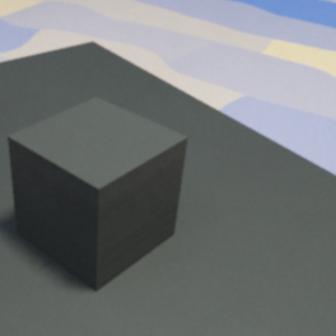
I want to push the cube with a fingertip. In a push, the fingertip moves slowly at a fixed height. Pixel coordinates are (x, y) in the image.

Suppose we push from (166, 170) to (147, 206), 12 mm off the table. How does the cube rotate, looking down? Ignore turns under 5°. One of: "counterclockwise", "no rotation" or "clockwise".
clockwise

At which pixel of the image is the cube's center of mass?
(96, 188)

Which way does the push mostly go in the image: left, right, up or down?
down
